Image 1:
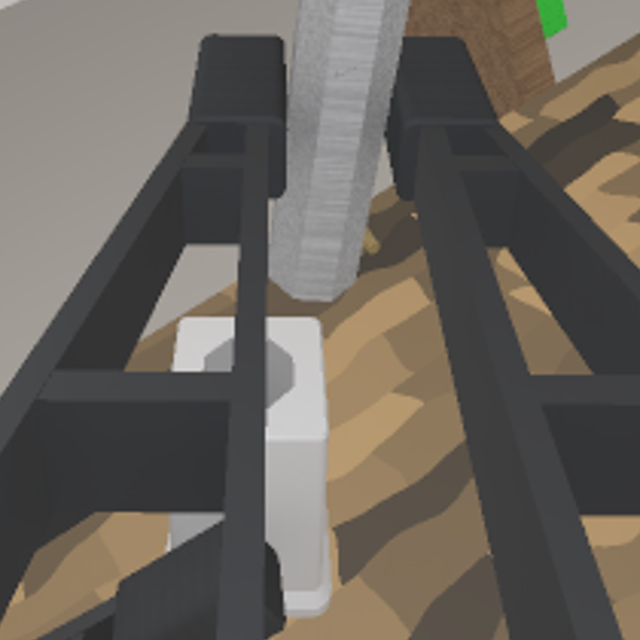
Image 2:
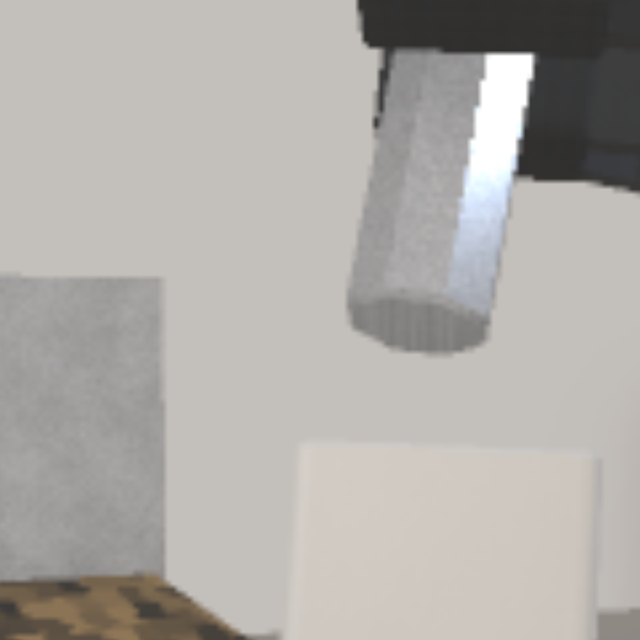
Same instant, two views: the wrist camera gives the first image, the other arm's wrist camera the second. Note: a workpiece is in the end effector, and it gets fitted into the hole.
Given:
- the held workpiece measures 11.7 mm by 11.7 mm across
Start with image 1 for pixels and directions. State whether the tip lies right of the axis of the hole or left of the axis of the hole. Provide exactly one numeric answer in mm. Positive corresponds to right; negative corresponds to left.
8.3
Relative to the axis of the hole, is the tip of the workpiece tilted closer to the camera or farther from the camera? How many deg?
6 deg farther
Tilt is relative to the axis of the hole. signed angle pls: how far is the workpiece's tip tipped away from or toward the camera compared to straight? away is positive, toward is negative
+6°
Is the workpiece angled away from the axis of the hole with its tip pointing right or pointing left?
left
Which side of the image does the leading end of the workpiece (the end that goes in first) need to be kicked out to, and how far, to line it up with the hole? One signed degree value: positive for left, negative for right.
-5°
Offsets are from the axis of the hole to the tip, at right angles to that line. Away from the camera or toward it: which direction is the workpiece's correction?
Toward the camera.
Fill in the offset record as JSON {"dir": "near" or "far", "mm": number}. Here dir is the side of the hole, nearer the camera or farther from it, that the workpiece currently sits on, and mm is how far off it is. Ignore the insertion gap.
{"dir": "far", "mm": 3.9}
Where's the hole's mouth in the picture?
[248, 371]
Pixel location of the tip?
[310, 269]
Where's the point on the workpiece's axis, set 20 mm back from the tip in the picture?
[328, 154]
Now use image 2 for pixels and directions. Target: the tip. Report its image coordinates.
[415, 327]
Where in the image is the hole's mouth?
[449, 479]
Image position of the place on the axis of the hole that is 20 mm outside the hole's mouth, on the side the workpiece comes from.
[463, 228]
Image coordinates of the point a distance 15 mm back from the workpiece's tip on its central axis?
[445, 165]
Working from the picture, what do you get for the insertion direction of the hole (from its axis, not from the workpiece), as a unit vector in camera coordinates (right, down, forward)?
[-0.07, 0.99, -0.15]
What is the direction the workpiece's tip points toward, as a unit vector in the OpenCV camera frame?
[-0.18, 0.96, -0.22]
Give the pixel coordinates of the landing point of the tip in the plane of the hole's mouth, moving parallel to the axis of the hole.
[405, 501]
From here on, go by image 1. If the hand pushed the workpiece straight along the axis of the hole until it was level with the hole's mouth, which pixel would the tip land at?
[307, 351]
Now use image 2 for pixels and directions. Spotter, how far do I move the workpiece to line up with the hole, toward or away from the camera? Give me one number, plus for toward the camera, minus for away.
+8.5 mm
